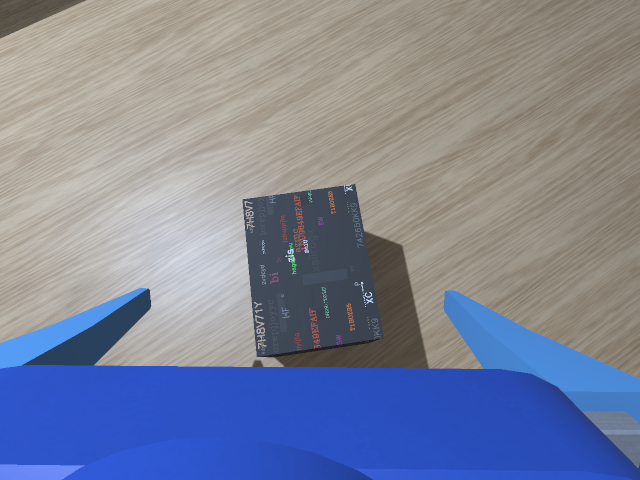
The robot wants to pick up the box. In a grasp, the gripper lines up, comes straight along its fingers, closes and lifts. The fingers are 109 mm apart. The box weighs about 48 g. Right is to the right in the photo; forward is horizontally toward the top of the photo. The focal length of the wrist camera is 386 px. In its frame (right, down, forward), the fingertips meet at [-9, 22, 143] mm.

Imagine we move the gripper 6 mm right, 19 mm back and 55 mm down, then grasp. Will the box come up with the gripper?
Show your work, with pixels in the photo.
Open fingertips: [204, 352] and [425, 354]
Their height above the table: 16 mm
Way in: clear.
The fingers overlap it by 10 mm from their tips.
They meet a corner or a slope.
That's too steep for friction to hold.
Answer: No.

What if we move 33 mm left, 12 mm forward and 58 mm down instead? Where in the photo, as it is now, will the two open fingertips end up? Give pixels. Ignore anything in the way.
[138, 291] and [345, 293]

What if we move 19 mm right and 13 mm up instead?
[191, 291] and [512, 294]

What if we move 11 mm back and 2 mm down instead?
[149, 329] and [445, 331]

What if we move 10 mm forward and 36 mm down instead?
[185, 287] and [419, 289]

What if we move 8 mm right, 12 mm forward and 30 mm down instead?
[200, 280] and [439, 282]

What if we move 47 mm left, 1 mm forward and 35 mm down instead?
[82, 307] and [318, 308]

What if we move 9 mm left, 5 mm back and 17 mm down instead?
[143, 315] and [409, 317]

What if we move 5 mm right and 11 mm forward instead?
[167, 269] and [455, 271]
